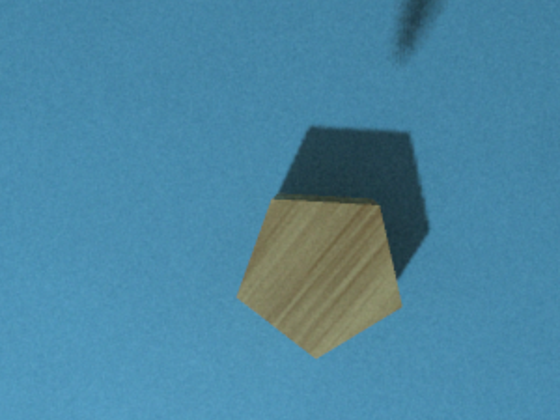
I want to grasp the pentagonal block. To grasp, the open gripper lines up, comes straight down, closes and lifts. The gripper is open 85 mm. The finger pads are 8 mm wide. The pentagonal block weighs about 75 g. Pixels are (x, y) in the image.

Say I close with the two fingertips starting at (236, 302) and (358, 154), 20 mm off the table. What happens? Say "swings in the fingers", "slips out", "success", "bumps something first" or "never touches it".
success
